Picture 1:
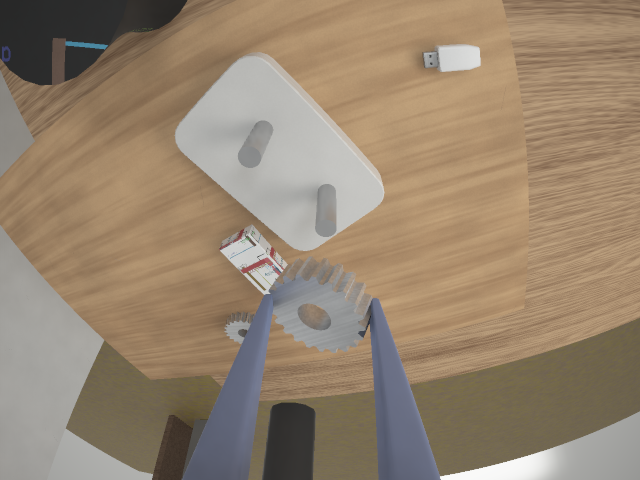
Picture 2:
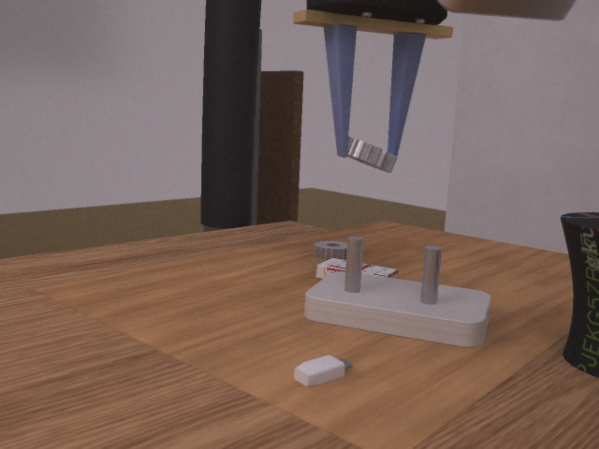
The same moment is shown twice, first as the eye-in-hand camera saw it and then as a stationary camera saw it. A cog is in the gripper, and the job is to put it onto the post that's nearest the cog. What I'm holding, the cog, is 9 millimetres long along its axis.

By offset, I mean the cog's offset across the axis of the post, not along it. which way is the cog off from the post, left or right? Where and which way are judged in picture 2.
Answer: right
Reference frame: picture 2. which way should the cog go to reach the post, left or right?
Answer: left
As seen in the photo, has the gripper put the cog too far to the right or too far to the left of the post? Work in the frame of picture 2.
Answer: It has put it too far to the right.
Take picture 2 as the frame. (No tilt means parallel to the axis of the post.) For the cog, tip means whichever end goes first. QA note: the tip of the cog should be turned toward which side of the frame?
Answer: Right
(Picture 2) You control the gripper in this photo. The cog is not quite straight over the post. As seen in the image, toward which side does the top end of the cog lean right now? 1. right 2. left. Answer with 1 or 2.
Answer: 1
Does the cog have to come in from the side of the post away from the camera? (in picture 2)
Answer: No
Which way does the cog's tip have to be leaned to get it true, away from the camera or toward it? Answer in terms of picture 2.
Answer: Away
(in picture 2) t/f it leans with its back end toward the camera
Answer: false
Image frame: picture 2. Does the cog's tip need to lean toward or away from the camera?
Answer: It needs to lean away from the camera.
